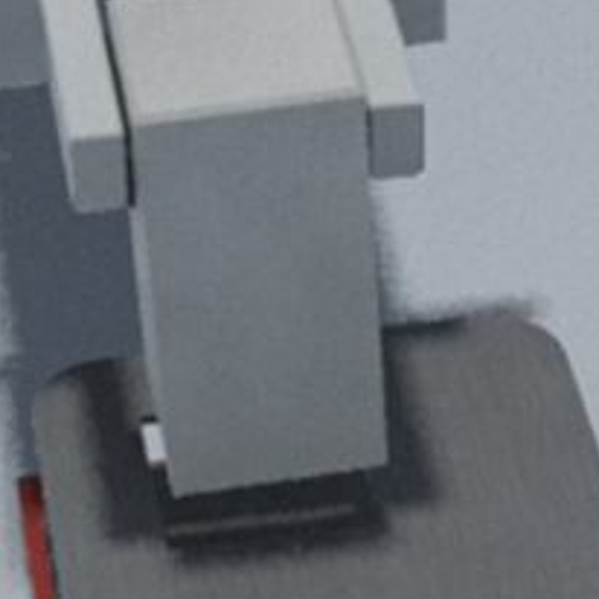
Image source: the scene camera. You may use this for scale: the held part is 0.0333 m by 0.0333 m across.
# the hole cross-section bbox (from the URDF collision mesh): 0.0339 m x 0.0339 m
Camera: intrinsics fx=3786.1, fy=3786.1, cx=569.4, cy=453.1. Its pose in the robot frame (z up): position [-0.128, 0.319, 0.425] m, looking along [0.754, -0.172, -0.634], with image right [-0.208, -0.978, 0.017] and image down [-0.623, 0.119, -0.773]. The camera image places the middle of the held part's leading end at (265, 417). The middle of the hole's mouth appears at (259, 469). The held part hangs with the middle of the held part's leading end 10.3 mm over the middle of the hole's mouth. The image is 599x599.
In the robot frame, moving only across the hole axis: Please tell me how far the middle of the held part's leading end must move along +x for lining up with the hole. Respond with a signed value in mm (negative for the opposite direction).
0

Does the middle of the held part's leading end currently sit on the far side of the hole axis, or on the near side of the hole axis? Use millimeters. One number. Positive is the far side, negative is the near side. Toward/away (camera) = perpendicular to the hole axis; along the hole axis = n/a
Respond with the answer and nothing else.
0

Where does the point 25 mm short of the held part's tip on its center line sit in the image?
(254, 291)

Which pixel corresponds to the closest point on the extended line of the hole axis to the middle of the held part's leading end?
(257, 419)

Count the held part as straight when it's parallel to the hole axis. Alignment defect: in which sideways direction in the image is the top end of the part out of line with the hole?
Left

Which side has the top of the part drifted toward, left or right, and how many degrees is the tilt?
Left, 2°

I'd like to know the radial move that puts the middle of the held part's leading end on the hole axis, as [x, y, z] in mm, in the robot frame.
[-0.1, 1.3, 0.0]

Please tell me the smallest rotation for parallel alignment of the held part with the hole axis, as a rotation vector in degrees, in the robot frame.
[2, 0, 0]

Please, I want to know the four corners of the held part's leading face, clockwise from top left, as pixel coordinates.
(153, 371), (347, 344), (380, 465), (179, 495)

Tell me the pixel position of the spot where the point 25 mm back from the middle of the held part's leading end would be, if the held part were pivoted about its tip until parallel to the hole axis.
(259, 291)

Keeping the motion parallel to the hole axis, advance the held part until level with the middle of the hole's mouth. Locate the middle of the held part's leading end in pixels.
(267, 468)

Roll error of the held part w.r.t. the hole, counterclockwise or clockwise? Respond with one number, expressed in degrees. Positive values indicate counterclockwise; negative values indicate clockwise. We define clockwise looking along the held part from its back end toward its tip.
0
